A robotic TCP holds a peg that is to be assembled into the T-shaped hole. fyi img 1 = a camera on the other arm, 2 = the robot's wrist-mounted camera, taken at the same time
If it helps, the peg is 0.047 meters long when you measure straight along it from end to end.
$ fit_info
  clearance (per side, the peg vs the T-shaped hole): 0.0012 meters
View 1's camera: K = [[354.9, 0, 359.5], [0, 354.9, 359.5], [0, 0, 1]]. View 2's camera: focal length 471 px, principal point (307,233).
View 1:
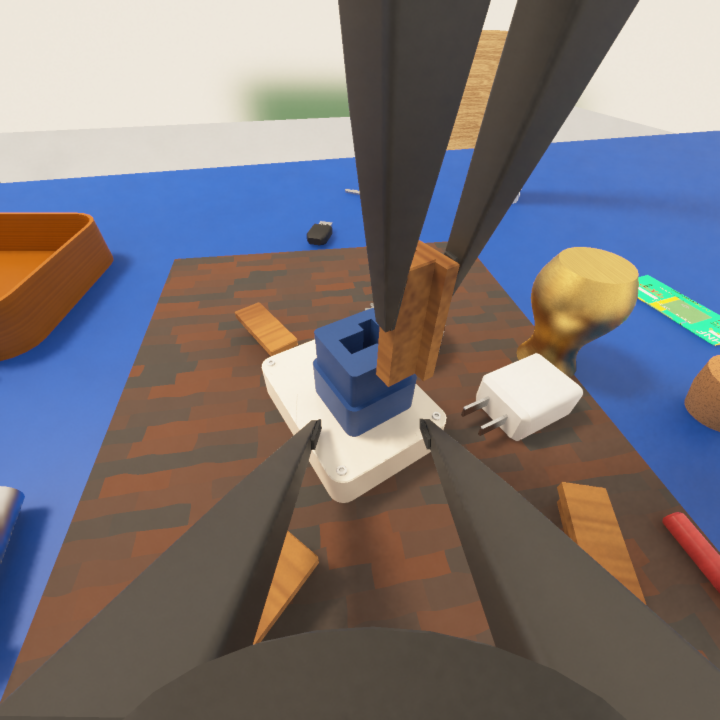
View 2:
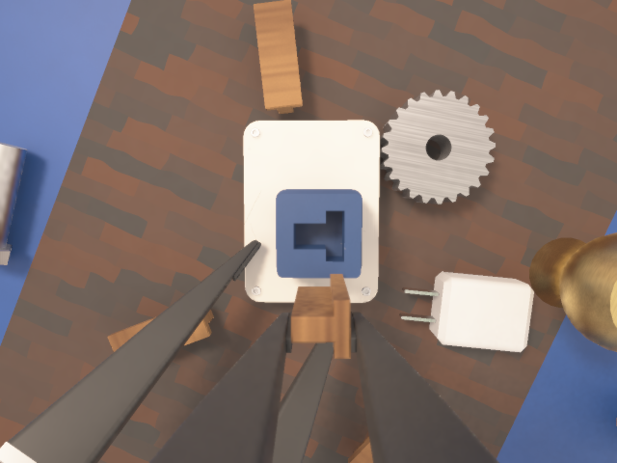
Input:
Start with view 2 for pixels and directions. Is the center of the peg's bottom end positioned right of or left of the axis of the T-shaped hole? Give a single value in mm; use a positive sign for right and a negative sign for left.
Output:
0.6
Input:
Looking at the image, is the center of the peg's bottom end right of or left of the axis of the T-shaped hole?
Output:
Right
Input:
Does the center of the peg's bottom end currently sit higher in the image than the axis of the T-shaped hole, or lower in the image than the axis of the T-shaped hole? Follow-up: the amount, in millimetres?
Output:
Lower, 23.0 mm
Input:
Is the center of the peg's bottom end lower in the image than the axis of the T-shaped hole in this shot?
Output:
Yes
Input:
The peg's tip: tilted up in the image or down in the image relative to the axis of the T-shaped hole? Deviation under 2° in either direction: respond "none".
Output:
none
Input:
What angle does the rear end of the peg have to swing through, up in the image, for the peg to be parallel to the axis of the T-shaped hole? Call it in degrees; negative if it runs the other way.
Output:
0.0
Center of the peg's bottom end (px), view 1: (400,372)
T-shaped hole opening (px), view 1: (365,338)
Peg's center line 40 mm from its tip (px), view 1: (413,279)
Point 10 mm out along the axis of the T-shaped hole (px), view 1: (365,319)
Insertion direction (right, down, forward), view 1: [-0.02, 0.71, 0.70]
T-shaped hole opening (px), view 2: (318,236)
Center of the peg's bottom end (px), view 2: (320,295)
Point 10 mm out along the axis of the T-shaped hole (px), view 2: (318,238)
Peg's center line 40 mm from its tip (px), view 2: (320,323)
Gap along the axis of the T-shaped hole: 0.1 mm
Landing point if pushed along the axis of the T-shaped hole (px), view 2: (320,295)
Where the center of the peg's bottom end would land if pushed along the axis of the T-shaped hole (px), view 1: (400,372)
